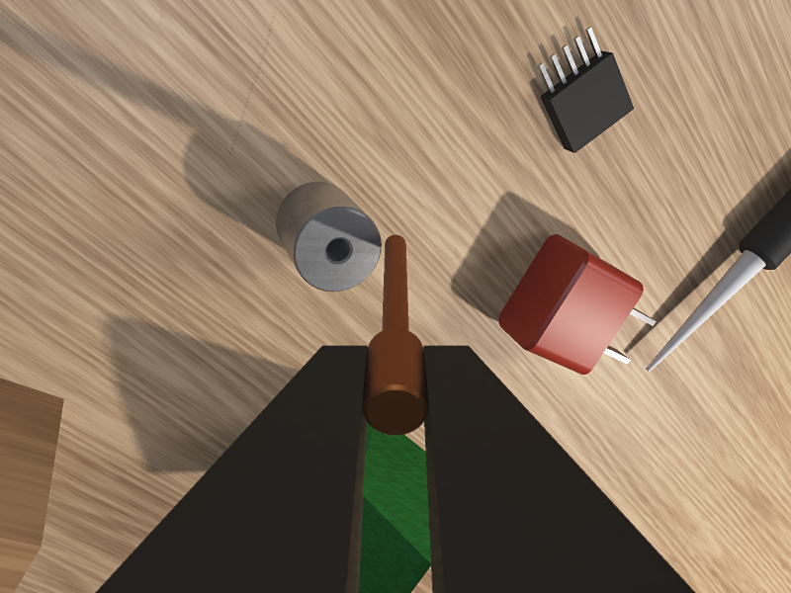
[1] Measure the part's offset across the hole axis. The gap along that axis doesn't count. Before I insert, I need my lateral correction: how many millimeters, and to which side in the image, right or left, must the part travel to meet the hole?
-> 12.0 mm, left

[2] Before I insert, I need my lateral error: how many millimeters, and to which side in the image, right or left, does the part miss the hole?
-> 12.0 mm, right

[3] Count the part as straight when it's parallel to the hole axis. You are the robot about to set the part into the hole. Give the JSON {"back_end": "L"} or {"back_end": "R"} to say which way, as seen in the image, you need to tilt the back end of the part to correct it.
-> {"back_end": "R"}

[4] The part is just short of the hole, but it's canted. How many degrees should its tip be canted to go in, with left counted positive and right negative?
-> +19°

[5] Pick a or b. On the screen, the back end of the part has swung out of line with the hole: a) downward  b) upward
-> a

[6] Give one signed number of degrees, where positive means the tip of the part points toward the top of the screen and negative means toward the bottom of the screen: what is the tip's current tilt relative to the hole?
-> 3

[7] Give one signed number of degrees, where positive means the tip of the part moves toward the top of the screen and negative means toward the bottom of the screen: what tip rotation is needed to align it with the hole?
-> -3
